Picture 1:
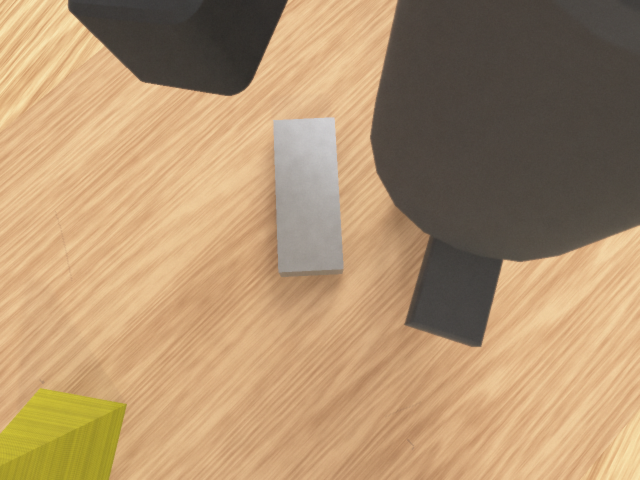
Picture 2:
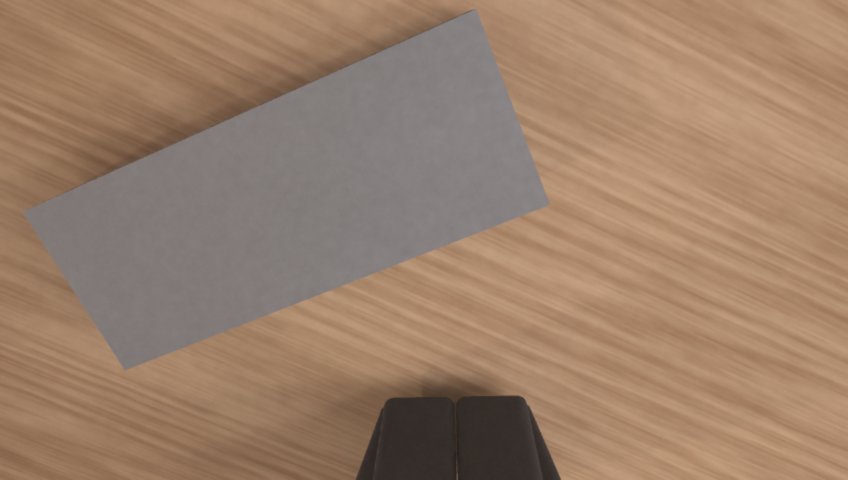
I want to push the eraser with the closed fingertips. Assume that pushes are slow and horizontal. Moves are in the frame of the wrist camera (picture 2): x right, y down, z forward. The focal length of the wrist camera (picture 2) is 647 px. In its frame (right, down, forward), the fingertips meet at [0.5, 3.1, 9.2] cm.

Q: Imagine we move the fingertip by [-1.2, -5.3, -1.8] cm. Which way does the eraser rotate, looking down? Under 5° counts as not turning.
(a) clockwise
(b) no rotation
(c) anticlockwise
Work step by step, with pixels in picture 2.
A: The push goes from [456, 456] to [357, 40].
In picture 2, it goes mostly up.
The center of mass is at [294, 194].
The push's line passes right of the center of mass.
Pushing up, right of the center of mass, turns it counterclockwise.
Answer: c

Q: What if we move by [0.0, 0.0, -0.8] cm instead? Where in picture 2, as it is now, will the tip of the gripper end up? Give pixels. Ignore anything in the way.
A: [459, 477]
